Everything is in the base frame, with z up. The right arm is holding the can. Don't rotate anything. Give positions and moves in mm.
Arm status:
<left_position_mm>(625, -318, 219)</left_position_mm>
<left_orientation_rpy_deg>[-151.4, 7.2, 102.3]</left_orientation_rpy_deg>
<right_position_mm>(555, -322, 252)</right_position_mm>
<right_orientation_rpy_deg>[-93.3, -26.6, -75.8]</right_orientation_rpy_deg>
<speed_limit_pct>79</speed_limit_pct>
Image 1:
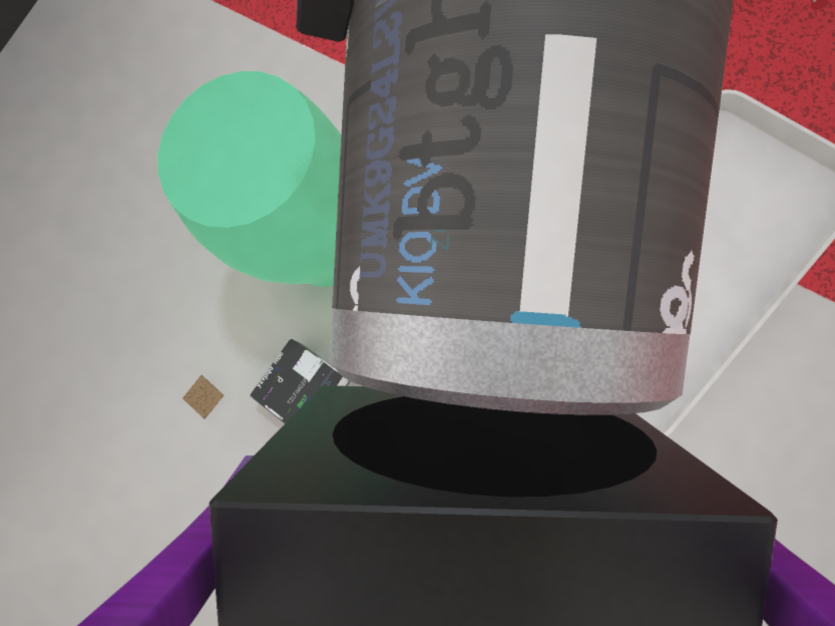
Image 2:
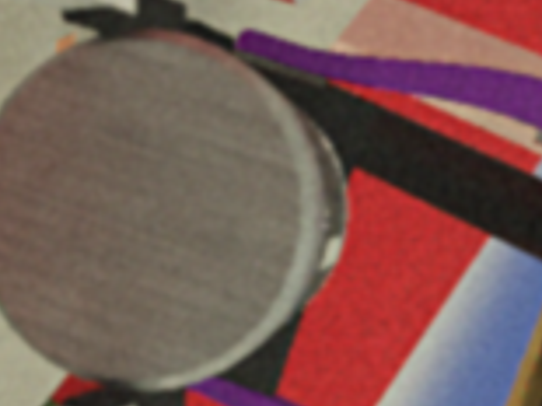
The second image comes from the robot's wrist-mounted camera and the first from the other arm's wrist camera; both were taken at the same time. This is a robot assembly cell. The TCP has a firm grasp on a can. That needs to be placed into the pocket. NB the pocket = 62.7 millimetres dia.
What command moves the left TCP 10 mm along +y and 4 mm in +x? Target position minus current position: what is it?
(4, 10, 0)
